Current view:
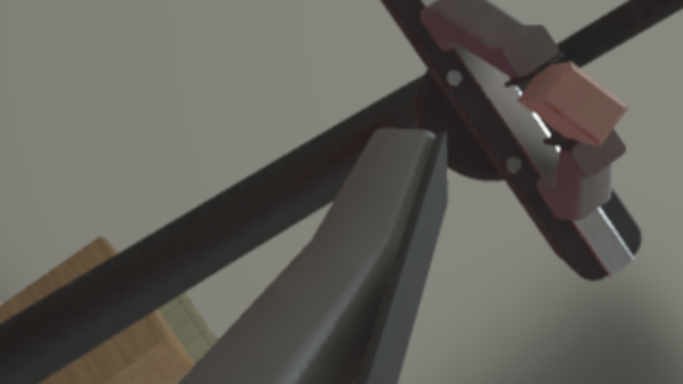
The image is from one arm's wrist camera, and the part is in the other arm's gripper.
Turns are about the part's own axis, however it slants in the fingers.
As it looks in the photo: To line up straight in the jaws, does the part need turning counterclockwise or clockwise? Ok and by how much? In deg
18.8 degrees clockwise
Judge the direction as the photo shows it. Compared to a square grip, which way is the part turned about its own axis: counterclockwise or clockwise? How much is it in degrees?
18.8 degrees counterclockwise
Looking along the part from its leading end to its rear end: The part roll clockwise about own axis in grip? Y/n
No
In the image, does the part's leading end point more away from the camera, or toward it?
Toward
